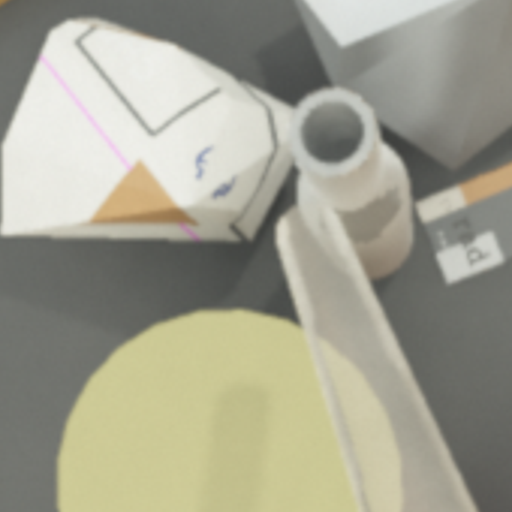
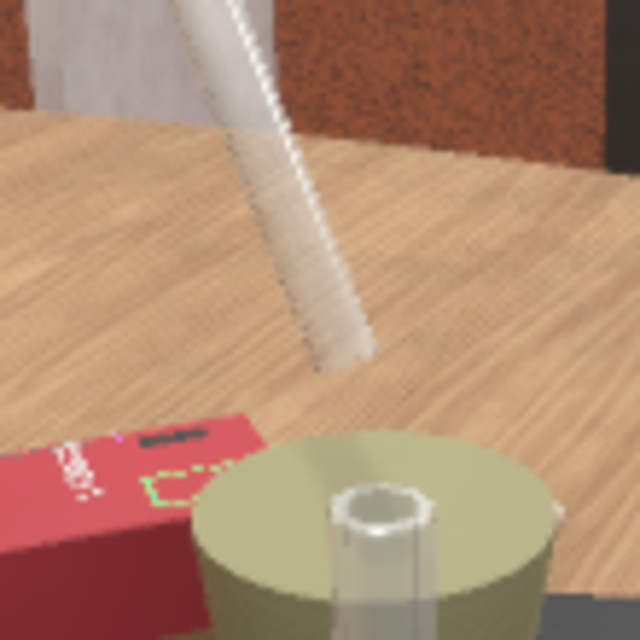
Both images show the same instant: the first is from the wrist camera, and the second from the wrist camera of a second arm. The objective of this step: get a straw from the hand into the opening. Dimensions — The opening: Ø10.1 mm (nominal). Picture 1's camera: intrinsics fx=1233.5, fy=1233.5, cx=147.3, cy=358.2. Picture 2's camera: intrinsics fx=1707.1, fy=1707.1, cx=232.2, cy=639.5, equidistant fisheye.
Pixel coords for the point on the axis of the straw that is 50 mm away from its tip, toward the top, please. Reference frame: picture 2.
[217, 35]
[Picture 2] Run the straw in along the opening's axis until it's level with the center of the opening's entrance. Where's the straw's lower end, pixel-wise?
[349, 451]
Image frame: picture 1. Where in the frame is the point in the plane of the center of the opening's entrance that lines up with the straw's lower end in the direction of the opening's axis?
[316, 244]
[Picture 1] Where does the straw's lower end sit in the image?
[309, 234]
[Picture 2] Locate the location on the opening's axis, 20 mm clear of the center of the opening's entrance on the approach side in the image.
[379, 370]
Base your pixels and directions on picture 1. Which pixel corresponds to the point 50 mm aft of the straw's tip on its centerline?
[364, 376]
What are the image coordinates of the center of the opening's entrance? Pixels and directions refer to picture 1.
[332, 132]
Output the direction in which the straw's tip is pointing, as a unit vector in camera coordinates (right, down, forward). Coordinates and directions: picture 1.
[0.00, -0.40, 0.92]
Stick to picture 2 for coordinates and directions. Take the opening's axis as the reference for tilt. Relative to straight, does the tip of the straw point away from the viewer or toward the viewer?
toward
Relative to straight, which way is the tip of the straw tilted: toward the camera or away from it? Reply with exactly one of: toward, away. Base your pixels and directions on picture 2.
toward
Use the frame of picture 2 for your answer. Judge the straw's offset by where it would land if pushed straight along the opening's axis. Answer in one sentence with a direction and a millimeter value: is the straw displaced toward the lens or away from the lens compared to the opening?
It is displaced 17 mm away from the lens.
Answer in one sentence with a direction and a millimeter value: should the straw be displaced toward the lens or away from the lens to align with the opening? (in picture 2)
It should be displaced 17 mm toward the lens.
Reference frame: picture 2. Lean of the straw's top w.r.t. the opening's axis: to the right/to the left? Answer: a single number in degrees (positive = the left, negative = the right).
19.9
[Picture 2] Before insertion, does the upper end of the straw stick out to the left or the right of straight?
left
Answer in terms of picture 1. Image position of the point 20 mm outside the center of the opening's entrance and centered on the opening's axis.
[322, 103]
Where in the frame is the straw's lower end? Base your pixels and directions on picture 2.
[347, 363]
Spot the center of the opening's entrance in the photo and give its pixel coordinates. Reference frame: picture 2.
[381, 506]
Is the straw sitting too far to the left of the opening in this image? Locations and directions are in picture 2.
Yes
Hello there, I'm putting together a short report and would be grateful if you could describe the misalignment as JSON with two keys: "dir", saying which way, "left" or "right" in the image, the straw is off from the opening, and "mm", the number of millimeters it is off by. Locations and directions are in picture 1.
{"dir": "left", "mm": 2}
